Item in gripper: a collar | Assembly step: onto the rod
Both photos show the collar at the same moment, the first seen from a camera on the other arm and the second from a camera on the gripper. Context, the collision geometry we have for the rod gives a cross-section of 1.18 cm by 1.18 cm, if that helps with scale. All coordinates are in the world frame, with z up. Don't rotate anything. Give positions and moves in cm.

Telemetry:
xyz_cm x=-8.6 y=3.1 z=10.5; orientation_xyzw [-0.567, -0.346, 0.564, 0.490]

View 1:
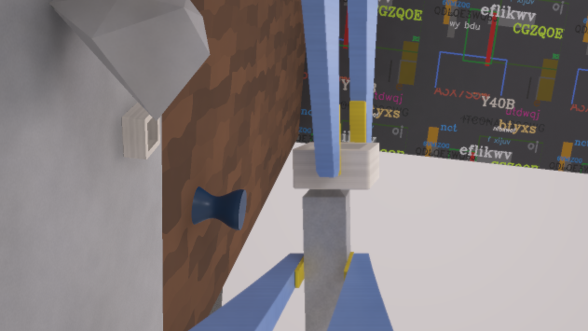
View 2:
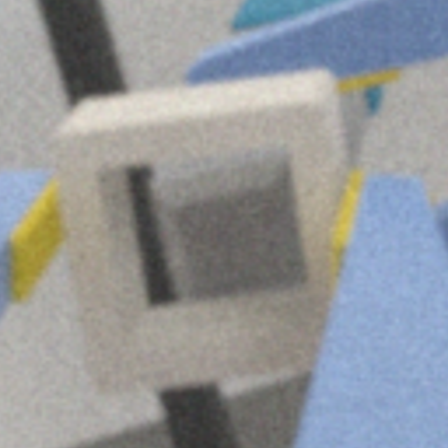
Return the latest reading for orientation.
[-0.567, -0.346, 0.564, 0.490]
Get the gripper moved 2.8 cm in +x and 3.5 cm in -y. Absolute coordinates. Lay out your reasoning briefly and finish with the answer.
Now at x=-8.6 y=3.1 z=10.5
Move by x=2.8 y=-3.5 z=0.0
x: -8.6 + 2.8 = -5.8
y: 3.1 - 3.5 = -0.4
z: 10.5 + 0.0 = 10.5
Final answer: x=-5.8 y=-0.4 z=10.5
